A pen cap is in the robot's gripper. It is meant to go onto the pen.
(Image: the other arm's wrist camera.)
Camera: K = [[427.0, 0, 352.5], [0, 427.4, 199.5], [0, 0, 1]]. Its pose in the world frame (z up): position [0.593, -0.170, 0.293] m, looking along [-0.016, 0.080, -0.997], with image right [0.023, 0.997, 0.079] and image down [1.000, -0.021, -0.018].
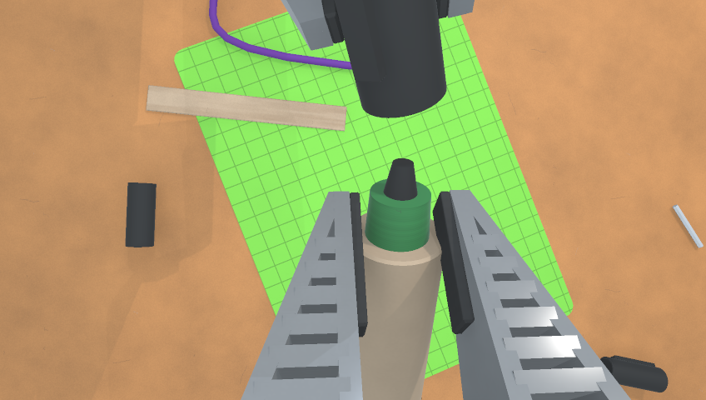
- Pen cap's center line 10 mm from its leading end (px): (394, 48)
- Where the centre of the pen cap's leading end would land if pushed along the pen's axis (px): (399, 150)
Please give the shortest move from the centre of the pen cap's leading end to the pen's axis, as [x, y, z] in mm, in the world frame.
[3.1, -0.2, 5.2]
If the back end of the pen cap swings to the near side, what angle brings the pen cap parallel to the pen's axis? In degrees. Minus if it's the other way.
-10
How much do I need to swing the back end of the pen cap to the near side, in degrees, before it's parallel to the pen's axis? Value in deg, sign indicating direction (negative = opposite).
-10
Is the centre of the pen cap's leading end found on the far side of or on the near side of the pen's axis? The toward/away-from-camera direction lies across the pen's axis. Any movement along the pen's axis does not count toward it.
Far side
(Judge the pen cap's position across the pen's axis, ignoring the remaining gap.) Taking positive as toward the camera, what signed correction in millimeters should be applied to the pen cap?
+5.9 mm
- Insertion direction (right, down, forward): [-0.02, 0.86, 0.50]
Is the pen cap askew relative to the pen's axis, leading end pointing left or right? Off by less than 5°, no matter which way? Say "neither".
Right
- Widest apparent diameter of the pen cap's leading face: 86 px
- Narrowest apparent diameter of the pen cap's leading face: 38 px
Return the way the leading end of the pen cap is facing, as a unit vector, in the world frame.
[0.75, 0.27, -0.60]
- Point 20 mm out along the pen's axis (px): (412, 61)
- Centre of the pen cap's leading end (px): (403, 96)
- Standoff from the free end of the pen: 11.8 mm
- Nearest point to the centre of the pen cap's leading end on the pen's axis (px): (408, 105)
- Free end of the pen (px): (403, 162)
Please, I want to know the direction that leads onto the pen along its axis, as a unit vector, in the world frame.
[0.86, 0.00, -0.52]
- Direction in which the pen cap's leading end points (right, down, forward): [0.24, 0.76, 0.60]
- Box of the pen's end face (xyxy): [392, 158, 413, 167]
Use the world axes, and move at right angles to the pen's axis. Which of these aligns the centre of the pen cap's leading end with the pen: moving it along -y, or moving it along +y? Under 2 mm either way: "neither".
neither
